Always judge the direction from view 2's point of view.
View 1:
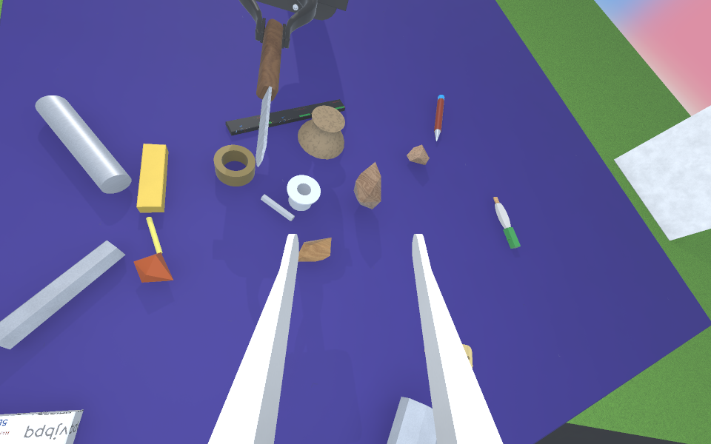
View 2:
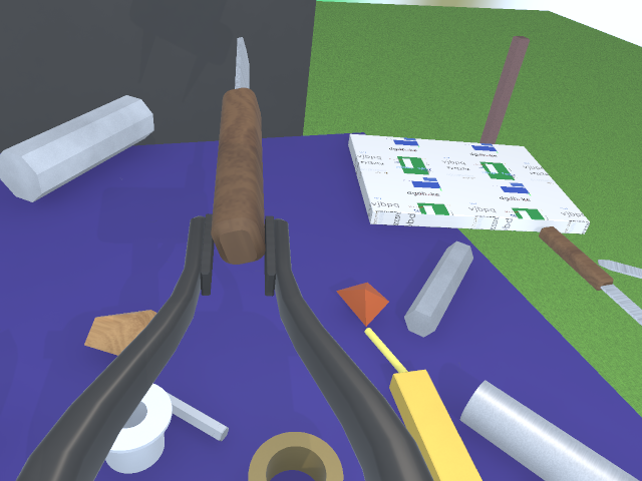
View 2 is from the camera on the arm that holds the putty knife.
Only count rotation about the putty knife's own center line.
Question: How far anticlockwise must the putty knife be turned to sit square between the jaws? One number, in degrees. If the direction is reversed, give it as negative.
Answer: -17
